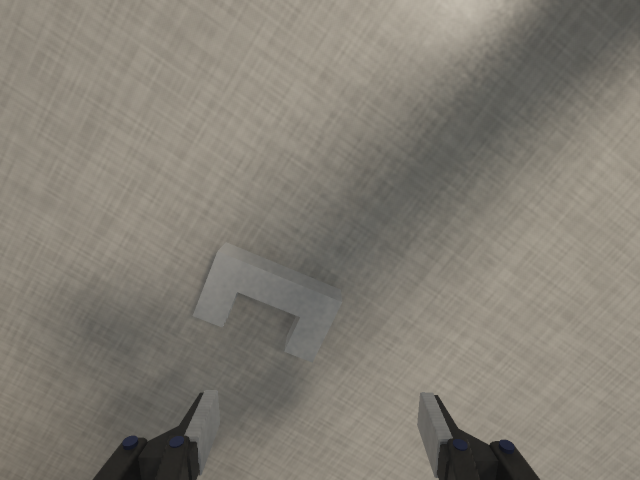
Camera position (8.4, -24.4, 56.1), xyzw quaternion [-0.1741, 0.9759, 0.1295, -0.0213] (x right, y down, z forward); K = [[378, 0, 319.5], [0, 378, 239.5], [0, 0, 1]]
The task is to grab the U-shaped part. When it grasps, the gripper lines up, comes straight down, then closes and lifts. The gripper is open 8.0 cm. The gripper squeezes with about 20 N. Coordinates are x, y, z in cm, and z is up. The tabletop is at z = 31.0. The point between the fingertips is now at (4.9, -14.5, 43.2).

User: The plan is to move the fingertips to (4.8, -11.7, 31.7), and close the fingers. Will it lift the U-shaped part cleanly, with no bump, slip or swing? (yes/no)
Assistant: yes

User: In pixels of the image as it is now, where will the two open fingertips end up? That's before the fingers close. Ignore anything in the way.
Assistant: (251, 328) and (363, 329)

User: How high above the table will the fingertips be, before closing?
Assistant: 0.7 cm

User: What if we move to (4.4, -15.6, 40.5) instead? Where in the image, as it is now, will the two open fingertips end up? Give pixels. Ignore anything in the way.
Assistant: (251, 352) and (424, 353)

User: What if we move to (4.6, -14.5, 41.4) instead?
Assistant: (235, 381) and (414, 383)

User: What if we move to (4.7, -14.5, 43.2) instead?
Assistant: (223, 408) and (422, 410)

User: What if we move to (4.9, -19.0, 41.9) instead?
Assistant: (258, 297) and (454, 299)

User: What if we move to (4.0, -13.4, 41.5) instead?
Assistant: (240, 407) and (416, 409)

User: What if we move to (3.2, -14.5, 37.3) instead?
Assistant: (275, 342) and (418, 343)

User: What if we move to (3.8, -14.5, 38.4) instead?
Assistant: (262, 350) and (414, 352)
